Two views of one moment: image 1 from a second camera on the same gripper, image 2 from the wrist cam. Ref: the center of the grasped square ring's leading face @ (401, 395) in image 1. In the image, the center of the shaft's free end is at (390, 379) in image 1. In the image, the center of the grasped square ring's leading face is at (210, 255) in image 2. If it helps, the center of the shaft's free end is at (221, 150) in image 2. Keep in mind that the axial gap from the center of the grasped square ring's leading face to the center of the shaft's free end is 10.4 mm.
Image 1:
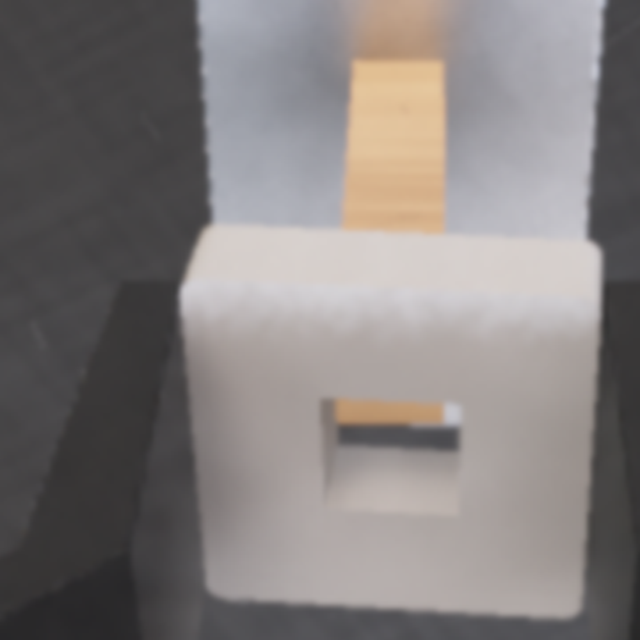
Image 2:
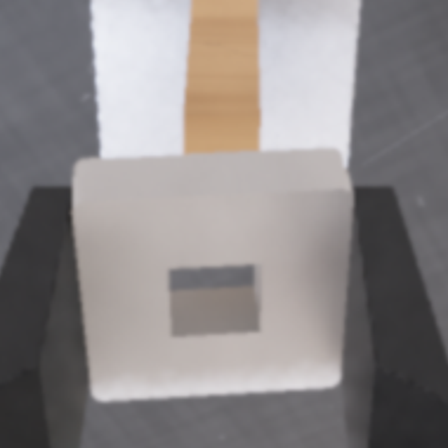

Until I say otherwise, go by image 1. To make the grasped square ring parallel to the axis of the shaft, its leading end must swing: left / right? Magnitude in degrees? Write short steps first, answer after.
Leading end at (401, 395)
10 mm back along its center line: (386, 482)
If it were straight, that would be at (399, 488)
The difference has a component of 13.2 px left
At about 15.25 px/mm, that's 13.2 / 15.25 = 0.9 mm
Its tail end leans asin(0.9 / 10) = 5° that way, so its leading end points right
Answer: left, 5°
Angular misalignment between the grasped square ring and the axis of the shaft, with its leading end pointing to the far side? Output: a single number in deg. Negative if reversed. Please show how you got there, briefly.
Leading end at (401, 395)
10 mm back along its center line: (386, 482)
If it were straight, that would be at (399, 488)
The difference has a component of 4.7 px to the near side
At about 11.65 px/mm, that's 4.7 / 11.65 = 0.4 mm
Its tail end leans asin(0.4 / 10) = 2° that way, so its leading end points to the far side
Answer: 2
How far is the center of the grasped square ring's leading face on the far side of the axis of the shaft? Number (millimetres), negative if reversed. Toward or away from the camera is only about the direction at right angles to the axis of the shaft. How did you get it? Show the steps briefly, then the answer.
Image 1: leading end at (401, 395), shaft at (390, 379)
Image 2: leading end at (210, 255), shaft at (221, 150)
Let g be the gap along the axis, d the offset away from image 1's camera, and s the offset to the right in image 1
s ≈ 0.9 mm
In image 1 it looks 1.1 mm out along the axis: 0.6 g + 0.8 d = 1.1
In image 2 it looks 11.0 mm out along the axis: 0.53 g - 0.85 d = 11.0
Solving: g = 10.4 mm, d = -6.4 mm
Answer: -6.4
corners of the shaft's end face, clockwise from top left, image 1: (334, 334), (446, 335), (444, 423), (336, 422)
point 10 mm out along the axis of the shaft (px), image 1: (387, 462)
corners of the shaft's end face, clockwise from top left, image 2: (182, 116), (261, 117), (259, 183), (183, 182)
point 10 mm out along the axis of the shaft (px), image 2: (220, 203)
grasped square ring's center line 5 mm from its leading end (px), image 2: (214, 286)
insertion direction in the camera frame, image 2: [0.00, -0.60, 0.80]
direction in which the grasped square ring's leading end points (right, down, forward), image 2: [-0.08, -0.63, 0.77]
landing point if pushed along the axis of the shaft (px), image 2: (212, 199)
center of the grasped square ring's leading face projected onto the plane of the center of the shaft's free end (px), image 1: (403, 310)
